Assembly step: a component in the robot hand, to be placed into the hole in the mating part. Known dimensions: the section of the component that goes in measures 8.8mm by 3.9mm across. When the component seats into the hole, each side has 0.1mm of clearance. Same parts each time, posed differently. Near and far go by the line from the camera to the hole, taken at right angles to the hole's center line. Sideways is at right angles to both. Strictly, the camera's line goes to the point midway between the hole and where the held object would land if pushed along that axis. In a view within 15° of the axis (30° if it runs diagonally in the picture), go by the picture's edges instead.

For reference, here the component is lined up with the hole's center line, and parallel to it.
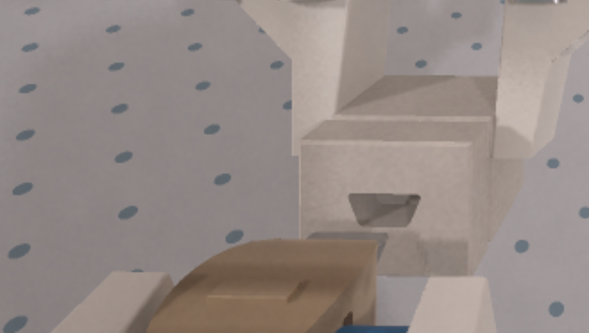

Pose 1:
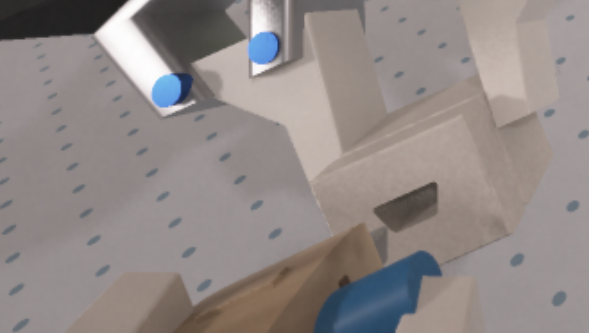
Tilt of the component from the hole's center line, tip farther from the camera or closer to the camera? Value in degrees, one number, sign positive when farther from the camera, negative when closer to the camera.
+3
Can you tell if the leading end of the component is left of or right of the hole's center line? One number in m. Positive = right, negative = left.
-0.0012
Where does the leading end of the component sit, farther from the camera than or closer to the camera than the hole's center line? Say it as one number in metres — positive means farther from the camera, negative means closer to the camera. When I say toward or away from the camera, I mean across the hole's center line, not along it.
-0.0003
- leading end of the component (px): (358, 256)
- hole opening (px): (410, 209)

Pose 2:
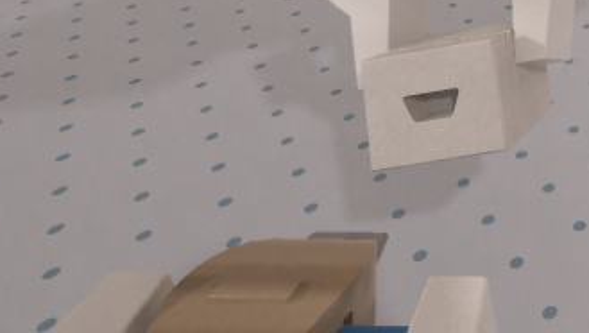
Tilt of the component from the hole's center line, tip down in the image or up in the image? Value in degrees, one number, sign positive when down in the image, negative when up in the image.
-7
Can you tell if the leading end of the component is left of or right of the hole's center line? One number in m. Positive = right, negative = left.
+0.0049
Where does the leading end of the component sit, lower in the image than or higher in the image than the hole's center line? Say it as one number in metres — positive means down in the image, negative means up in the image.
+0.0077
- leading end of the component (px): (350, 248)
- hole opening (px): (431, 105)

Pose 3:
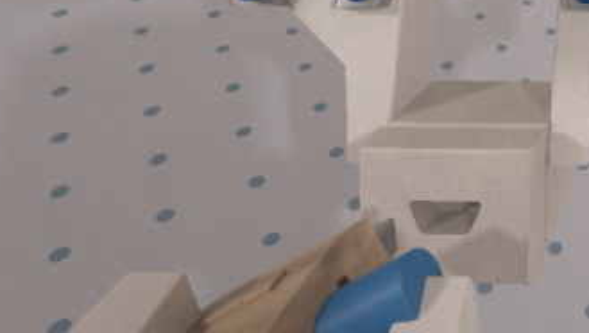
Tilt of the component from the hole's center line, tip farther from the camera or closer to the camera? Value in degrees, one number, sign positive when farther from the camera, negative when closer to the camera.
0
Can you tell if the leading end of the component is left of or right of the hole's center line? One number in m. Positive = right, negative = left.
-0.0050
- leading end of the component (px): (367, 248)
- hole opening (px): (444, 217)

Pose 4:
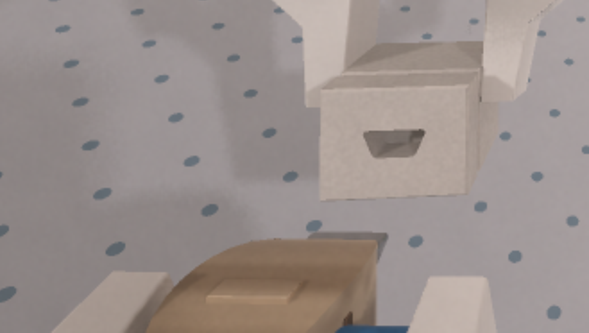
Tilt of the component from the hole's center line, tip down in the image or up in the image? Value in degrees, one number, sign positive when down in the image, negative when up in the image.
0
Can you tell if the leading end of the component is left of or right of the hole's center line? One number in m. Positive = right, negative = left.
+0.0048
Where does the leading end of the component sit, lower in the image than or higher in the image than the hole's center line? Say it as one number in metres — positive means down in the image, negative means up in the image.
-0.0005
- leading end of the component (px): (350, 248)
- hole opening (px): (394, 143)

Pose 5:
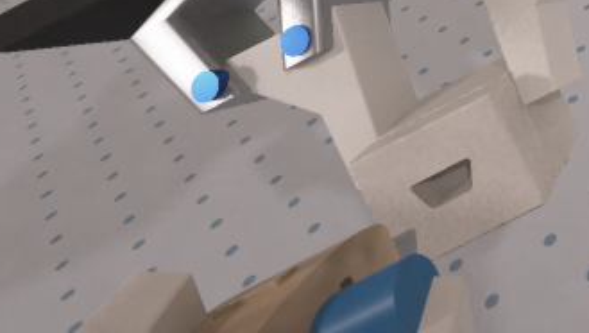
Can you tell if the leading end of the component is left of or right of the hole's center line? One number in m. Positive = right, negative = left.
0.0000
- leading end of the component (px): (390, 258)
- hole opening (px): (445, 185)

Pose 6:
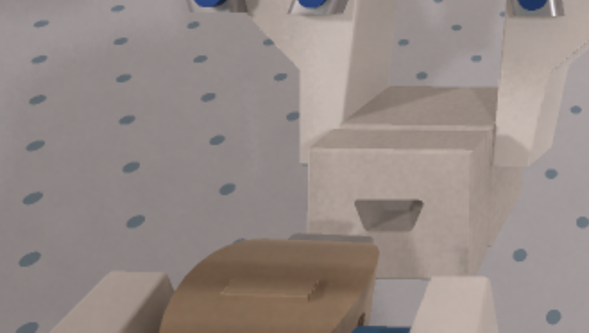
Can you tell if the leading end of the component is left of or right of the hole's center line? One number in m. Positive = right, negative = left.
-0.0022
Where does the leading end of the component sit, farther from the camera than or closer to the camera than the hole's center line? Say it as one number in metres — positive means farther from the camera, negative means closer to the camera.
-0.0014
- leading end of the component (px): (331, 251)
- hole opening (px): (388, 215)

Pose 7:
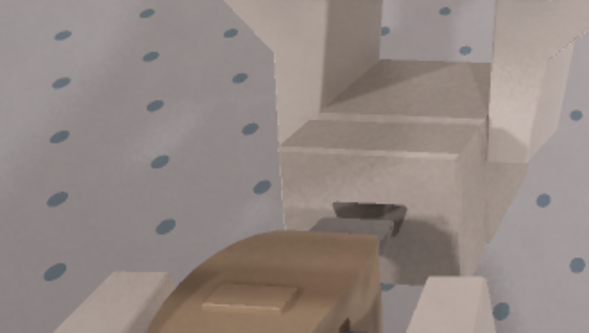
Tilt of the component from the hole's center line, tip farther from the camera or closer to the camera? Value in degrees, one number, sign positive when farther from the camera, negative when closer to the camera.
0
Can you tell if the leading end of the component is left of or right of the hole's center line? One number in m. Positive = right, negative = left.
0.0000
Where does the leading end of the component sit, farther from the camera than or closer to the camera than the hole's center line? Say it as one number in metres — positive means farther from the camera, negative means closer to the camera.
0.0000
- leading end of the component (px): (358, 234)
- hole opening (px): (370, 219)
